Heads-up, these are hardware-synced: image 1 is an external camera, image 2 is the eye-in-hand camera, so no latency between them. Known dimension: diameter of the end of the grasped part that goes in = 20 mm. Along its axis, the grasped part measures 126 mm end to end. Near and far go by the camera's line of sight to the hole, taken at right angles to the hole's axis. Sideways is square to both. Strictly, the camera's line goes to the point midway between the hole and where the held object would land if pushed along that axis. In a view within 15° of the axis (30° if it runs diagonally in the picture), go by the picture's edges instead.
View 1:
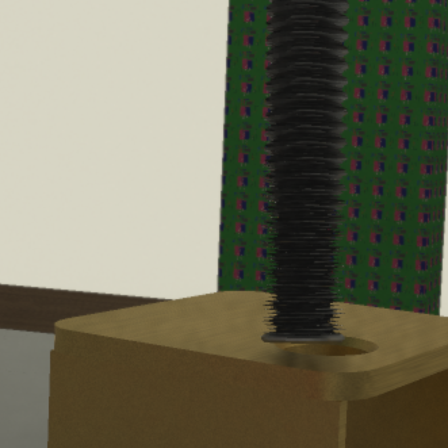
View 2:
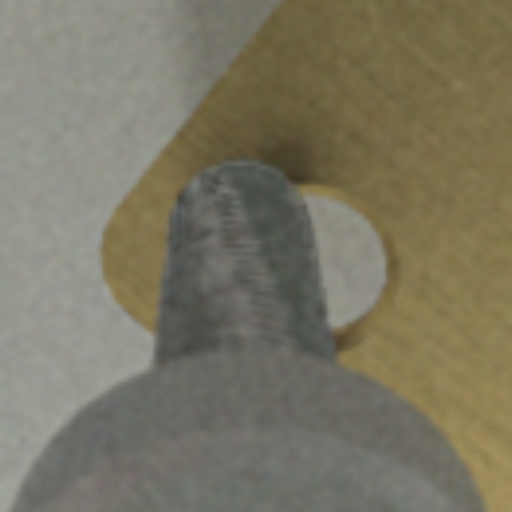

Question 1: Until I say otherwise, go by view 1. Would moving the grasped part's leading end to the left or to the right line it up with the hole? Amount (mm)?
6 mm right

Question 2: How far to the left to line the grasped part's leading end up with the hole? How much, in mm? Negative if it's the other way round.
-6

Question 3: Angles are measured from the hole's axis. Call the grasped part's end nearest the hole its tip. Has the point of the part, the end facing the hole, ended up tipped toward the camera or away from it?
Toward the camera

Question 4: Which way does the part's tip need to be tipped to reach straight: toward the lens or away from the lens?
Away from the lens, by 9°.

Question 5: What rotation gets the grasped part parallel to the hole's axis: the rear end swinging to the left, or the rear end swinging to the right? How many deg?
2° right

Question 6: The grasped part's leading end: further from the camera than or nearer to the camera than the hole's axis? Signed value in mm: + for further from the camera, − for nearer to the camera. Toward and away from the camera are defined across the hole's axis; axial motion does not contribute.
-10
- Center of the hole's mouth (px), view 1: (326, 344)
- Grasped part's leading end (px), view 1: (302, 342)
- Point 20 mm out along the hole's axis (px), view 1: (330, 262)
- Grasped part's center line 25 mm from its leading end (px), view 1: (304, 233)
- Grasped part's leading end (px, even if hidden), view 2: (241, 228)
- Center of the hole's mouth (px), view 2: (310, 272)
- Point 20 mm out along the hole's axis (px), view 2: (293, 316)
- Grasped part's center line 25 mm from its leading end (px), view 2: (242, 278)
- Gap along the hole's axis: 2 mm
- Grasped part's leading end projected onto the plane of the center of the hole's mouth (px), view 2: (243, 223)
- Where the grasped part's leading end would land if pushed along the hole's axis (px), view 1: (302, 352)
